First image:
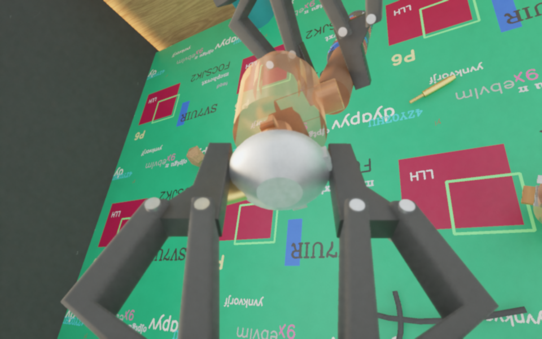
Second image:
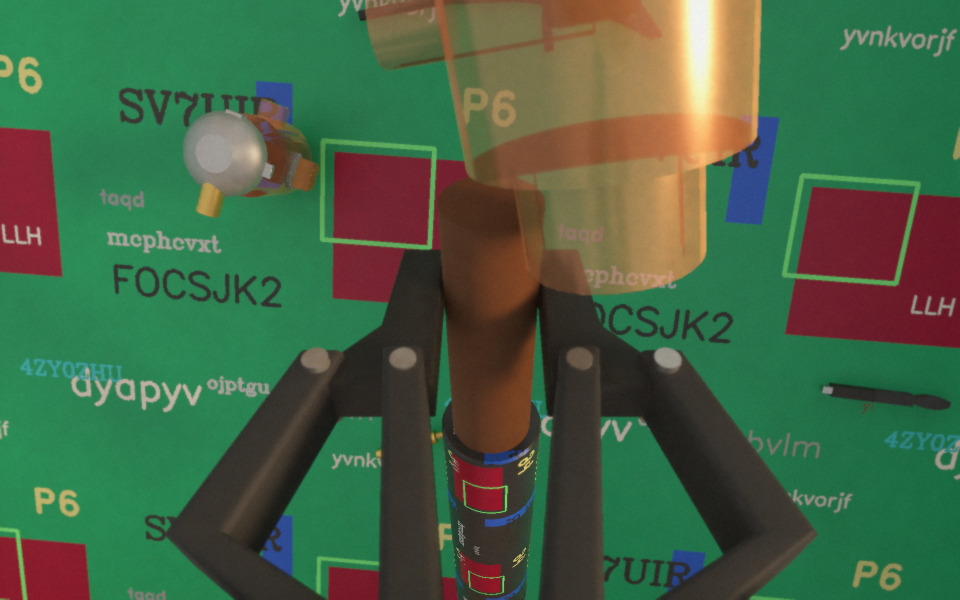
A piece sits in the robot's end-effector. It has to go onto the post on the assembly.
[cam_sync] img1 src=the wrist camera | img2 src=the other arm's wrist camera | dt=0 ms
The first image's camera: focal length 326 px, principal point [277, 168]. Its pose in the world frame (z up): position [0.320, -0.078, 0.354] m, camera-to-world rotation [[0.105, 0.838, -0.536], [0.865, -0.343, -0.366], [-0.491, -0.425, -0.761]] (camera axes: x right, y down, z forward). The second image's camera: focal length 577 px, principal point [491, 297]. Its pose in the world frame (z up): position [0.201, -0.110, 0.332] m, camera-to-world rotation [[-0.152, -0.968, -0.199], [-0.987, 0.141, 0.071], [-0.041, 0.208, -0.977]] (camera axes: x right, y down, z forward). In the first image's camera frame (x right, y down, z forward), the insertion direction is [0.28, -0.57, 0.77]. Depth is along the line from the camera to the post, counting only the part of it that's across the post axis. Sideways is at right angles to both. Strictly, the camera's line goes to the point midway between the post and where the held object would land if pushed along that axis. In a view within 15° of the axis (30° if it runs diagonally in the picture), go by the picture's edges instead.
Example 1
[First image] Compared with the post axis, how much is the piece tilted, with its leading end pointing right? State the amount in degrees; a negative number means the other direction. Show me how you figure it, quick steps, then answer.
Leading end at [280, 74]
50 mm back along its center line: [279, 133]
If it were straight, that would be at [247, 116]
The difference has a component of 36.8 px right
At about 2.41 px/mm, that's 36.8 / 2.41 = 15.3 mm
Its tail end leans asin(15.3 / 50) = 18° that way, so its leading end points left
=> -18
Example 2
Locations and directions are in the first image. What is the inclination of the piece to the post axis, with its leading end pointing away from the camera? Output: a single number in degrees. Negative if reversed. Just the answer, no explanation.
-1
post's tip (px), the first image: [330, 97]
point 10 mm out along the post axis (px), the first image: [327, 105]
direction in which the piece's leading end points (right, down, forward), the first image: [0.01, -0.70, 0.71]
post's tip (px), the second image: [491, 201]
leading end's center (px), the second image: [613, 255]
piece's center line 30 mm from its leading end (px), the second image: [595, 45]
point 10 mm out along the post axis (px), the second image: [491, 152]
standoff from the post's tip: 4.4 mm
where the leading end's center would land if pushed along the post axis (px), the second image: [609, 277]
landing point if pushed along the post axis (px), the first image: [282, 71]
